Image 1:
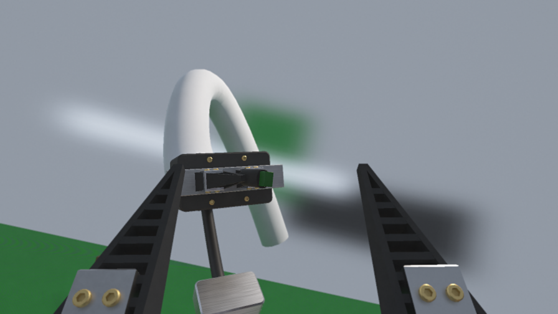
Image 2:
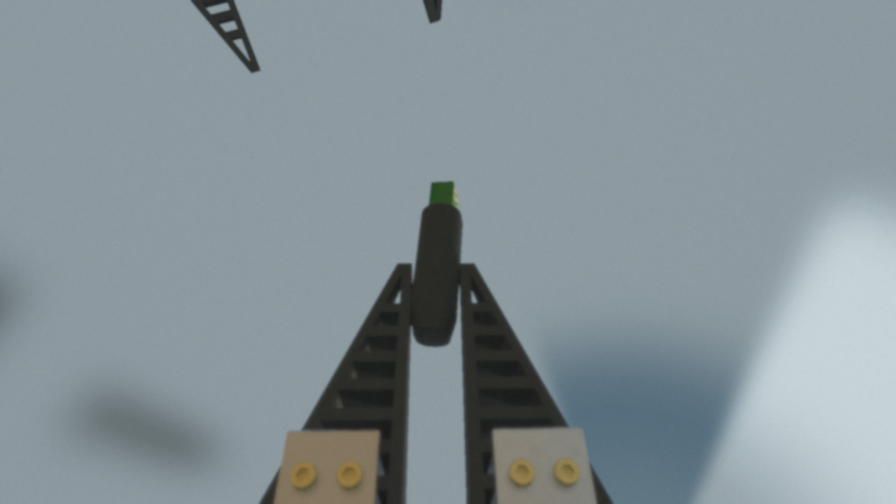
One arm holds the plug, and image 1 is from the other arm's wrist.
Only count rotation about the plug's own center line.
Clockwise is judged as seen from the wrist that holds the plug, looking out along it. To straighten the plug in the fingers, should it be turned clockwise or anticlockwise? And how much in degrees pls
Clockwise, 9 degrees
